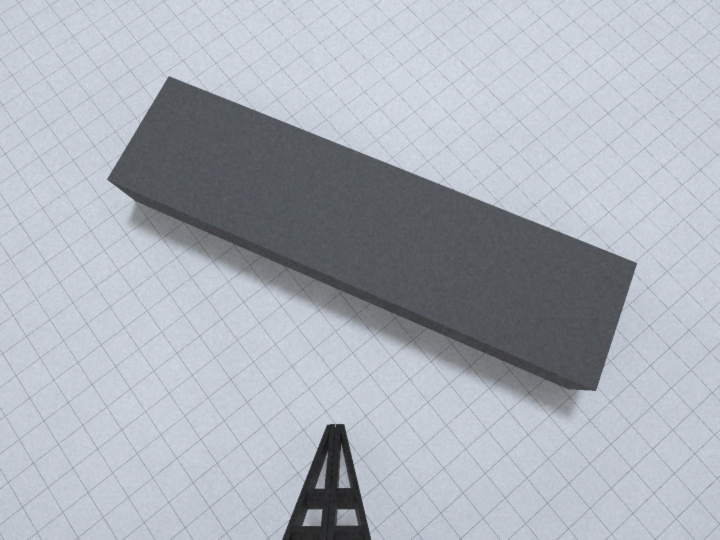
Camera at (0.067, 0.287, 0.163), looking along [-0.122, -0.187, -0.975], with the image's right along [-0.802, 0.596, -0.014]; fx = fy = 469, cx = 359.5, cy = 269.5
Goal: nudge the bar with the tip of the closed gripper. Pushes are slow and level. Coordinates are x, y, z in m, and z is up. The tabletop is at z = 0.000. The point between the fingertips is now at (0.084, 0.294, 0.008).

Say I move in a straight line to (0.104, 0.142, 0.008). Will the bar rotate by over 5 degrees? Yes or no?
No

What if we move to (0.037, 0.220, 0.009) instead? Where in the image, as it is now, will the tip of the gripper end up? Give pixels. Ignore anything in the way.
(321, 171)

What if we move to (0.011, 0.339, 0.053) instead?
(710, 417)
